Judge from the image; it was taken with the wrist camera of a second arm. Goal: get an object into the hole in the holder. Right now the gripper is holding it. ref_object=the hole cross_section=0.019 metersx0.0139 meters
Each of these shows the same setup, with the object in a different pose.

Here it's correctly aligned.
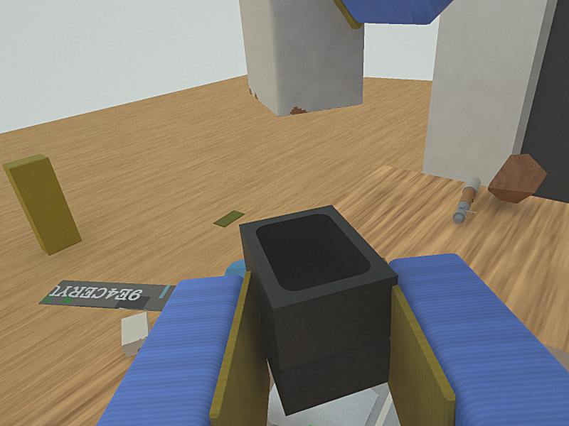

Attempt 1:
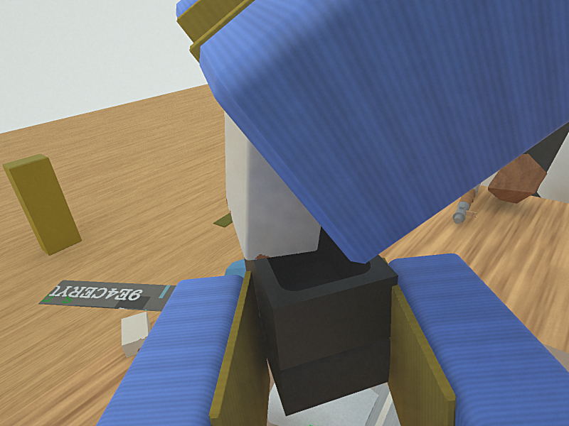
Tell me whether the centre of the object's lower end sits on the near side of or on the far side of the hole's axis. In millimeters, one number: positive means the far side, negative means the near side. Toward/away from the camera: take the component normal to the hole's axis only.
-1
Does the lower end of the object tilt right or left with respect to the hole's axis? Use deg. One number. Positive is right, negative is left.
-8.2
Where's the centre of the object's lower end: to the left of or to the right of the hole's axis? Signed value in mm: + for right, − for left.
-6
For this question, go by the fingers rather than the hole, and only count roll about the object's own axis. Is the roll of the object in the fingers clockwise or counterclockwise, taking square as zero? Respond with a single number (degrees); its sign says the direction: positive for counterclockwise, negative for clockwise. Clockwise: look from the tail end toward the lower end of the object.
0.0
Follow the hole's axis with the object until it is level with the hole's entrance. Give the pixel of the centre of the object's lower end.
[271, 252]

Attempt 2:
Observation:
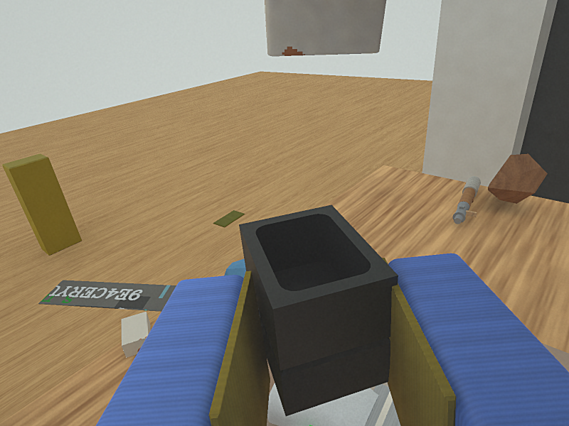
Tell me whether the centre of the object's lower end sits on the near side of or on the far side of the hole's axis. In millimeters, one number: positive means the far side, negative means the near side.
-5
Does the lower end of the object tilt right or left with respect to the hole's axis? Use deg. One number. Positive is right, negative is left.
-3.9
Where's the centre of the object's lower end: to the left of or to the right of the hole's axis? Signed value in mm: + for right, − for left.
2
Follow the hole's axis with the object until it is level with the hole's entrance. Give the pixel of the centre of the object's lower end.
[322, 266]

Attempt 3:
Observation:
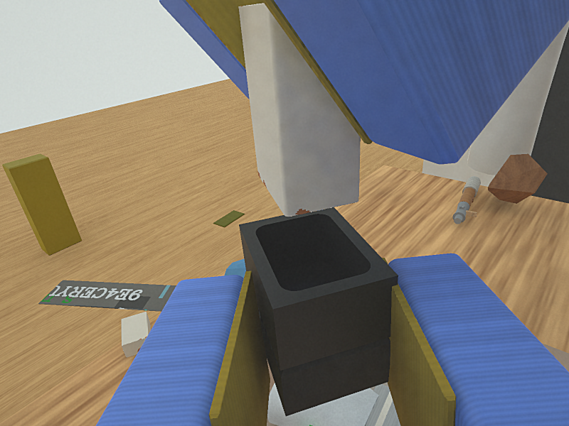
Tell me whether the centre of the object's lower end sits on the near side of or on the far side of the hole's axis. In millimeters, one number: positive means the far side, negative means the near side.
0
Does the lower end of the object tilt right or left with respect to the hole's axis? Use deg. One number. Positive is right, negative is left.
0.0
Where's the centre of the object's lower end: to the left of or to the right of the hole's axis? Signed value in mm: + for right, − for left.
0
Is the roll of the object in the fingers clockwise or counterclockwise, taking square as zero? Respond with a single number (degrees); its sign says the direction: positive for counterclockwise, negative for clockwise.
-14.5
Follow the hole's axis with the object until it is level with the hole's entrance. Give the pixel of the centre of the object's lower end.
[307, 246]
